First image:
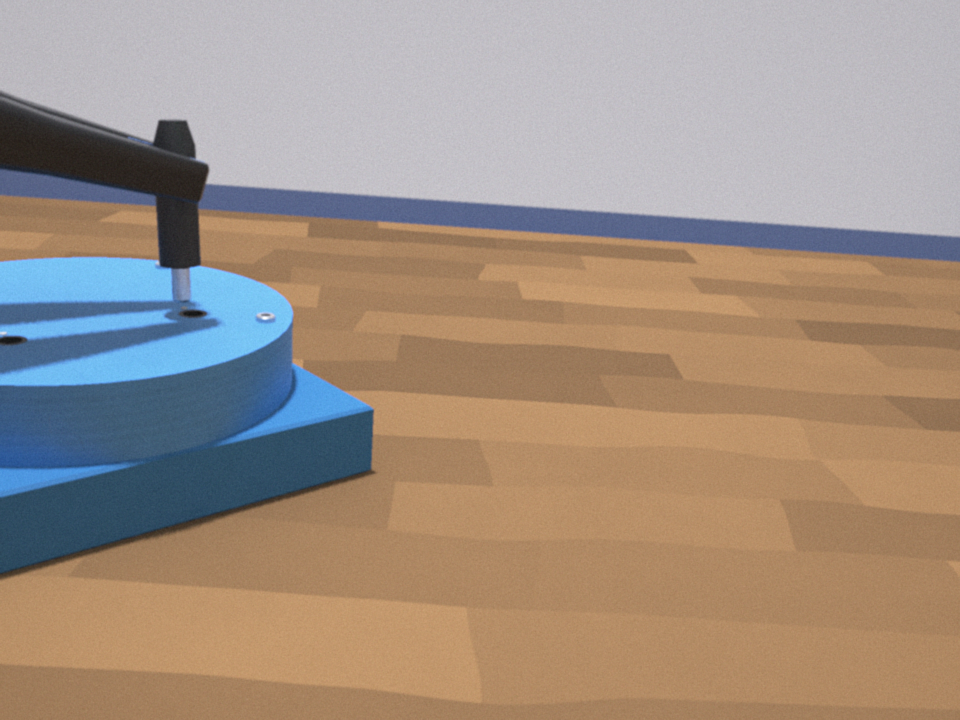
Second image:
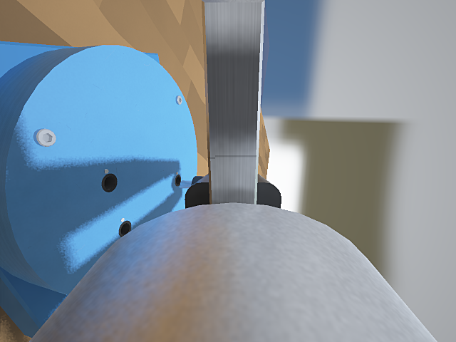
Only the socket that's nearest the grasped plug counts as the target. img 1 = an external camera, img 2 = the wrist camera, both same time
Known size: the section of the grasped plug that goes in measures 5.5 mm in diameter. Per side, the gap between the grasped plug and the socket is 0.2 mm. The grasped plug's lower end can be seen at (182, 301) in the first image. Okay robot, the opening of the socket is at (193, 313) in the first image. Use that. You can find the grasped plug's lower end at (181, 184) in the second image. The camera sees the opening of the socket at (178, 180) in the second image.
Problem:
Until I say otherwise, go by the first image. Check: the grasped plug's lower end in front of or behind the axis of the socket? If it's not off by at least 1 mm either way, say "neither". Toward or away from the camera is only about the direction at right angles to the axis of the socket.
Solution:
In front
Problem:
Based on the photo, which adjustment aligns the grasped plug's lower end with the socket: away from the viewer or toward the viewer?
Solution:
Away
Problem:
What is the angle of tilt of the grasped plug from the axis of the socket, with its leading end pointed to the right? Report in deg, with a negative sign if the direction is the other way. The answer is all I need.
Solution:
2
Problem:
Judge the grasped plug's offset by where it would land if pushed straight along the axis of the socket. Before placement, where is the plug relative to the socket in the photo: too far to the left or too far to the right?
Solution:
It's too far to the left.
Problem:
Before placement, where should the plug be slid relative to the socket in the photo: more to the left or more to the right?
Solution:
It should be slid more to the right.
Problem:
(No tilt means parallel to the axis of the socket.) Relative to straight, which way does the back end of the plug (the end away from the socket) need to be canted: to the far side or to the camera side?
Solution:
Camera side
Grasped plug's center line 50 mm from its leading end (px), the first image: (173, 129)
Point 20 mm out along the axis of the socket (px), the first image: (191, 249)
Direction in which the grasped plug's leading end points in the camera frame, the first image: [-0.03, 0.96, 0.27]
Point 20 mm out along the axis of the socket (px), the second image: (203, 183)
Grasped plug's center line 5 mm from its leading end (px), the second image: (187, 184)
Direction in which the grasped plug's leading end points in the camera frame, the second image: [-0.95, -0.02, 0.30]
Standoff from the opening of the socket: 0.005 m
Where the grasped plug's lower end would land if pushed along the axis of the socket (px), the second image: (175, 183)
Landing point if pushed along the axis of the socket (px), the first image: (182, 315)
